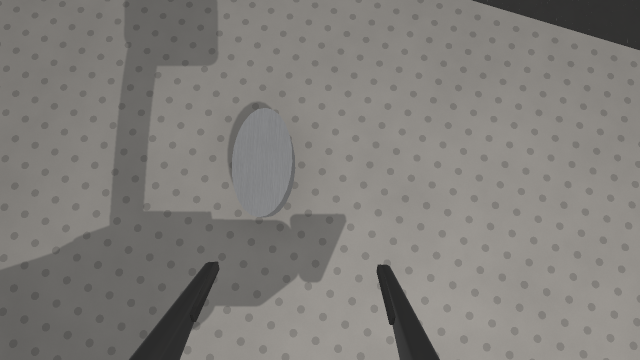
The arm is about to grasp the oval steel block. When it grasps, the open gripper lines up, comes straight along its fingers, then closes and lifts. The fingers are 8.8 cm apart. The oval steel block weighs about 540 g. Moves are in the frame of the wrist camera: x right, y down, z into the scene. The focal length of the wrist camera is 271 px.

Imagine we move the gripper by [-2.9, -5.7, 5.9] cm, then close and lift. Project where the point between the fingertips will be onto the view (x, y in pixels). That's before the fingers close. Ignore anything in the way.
[267, 169]

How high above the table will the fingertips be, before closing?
0.6 cm

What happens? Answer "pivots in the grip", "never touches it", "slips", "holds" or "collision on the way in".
holds

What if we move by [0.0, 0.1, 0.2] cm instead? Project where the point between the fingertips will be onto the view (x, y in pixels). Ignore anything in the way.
[298, 267]

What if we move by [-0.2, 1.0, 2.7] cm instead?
[298, 269]
